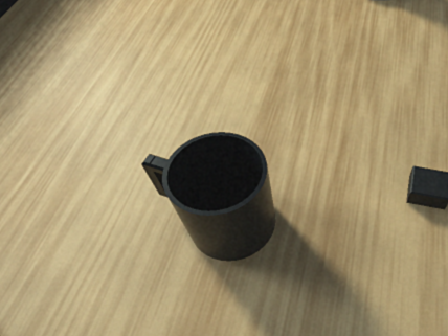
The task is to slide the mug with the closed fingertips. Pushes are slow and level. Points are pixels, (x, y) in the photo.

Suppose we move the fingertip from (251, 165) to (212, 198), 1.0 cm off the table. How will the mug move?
It slides, and turns counterclockwise by about 25° (seen from above).
